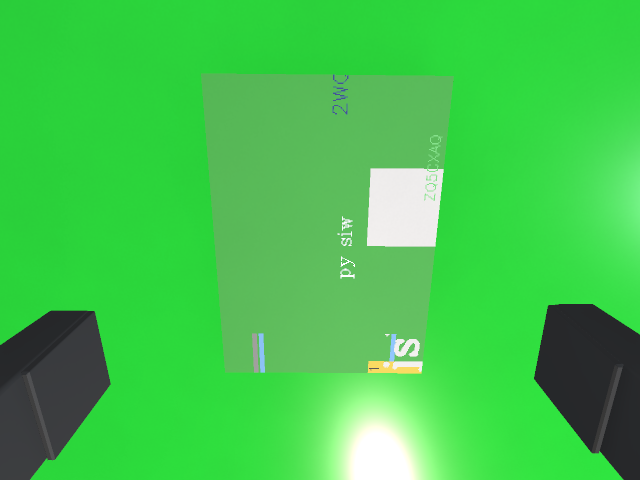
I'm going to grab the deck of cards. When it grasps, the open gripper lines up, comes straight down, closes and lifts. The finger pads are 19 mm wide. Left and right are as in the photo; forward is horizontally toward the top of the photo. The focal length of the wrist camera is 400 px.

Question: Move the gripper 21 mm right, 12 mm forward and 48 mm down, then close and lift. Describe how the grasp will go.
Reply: A finger hits the deck of cards on the way in.

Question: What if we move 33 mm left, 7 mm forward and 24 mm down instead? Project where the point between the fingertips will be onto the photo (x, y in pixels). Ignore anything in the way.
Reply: [199, 271]

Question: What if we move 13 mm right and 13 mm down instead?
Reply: [373, 315]
